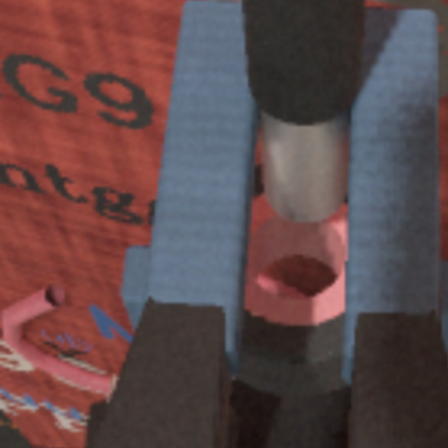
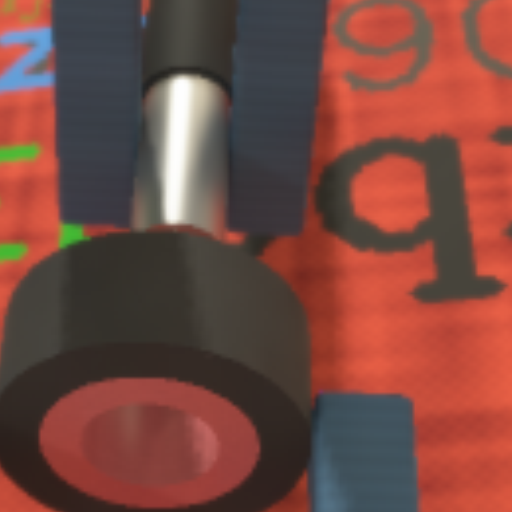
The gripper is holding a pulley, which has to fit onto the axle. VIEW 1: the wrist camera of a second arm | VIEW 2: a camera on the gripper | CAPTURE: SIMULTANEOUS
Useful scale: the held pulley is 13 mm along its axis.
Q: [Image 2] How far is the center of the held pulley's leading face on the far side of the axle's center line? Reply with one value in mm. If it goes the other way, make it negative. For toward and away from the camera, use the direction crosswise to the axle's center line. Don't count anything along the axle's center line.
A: -3

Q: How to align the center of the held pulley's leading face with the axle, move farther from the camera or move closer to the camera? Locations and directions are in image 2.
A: Farther

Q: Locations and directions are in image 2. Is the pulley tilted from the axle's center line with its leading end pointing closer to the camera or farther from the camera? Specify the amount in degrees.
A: 0°
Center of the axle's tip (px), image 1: (306, 185)
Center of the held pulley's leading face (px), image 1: (296, 254)
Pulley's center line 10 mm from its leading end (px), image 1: (297, 288)
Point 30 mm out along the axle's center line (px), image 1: (308, 292)
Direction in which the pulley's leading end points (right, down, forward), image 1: [0.07, -0.60, -0.80]
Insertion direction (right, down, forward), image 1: [0.07, -0.60, -0.80]
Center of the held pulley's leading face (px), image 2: (157, 330)
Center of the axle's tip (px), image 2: (176, 257)
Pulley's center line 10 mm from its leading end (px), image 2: (150, 421)
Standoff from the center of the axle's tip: 12 mm
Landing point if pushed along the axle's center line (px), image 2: (165, 234)
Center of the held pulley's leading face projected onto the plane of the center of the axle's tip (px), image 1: (294, 209)

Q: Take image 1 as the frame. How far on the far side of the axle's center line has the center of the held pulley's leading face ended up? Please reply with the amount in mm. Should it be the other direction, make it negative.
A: -3

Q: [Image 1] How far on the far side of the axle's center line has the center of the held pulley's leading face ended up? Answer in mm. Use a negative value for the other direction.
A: -3
